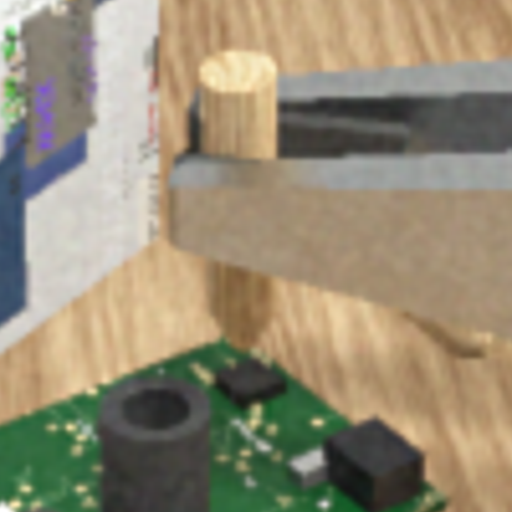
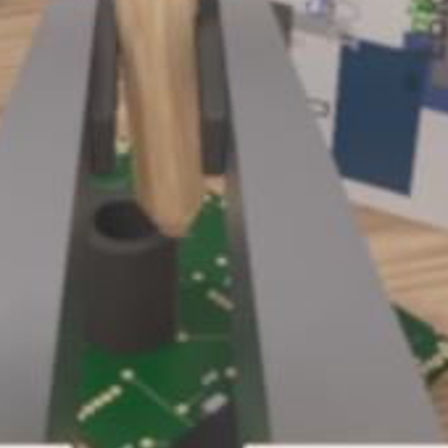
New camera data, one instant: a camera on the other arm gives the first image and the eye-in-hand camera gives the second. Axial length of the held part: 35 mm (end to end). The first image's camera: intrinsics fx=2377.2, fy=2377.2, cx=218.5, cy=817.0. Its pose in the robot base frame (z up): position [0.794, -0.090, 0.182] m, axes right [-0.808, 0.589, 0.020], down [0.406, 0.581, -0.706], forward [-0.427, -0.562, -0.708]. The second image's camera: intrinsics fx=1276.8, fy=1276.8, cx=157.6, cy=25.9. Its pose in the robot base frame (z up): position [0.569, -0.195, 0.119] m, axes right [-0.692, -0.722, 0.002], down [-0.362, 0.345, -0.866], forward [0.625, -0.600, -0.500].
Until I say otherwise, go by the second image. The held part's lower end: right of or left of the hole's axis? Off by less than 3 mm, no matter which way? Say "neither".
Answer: right

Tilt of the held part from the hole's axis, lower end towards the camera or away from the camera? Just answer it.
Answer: towards

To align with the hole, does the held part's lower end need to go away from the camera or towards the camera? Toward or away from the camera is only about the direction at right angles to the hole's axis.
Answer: away

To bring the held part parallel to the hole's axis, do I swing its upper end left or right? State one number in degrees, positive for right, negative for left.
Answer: 4.7

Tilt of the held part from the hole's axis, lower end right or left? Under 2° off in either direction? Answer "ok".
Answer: right

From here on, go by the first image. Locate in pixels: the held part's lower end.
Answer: (244,342)

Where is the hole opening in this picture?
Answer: (155,407)

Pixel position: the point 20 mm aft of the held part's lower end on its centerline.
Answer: (240,196)

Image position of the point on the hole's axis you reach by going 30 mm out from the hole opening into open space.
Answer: (155,177)

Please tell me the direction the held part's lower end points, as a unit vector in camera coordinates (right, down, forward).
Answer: [0.03, 0.65, 0.76]

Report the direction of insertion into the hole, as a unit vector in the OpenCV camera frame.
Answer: [-0.02, 0.71, 0.71]

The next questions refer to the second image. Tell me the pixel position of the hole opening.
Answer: (126,218)

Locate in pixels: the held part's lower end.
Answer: (174,228)

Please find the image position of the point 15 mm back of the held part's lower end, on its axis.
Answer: (164,116)

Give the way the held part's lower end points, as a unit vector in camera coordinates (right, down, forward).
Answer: [0.08, 0.88, 0.47]

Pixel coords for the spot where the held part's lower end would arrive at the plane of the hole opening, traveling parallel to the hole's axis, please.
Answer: (174,270)

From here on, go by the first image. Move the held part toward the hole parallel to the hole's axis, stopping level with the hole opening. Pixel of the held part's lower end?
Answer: (242,387)

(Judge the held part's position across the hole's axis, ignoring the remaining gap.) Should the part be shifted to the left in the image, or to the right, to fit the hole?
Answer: It should be shifted to the left.

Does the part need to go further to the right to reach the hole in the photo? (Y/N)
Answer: N
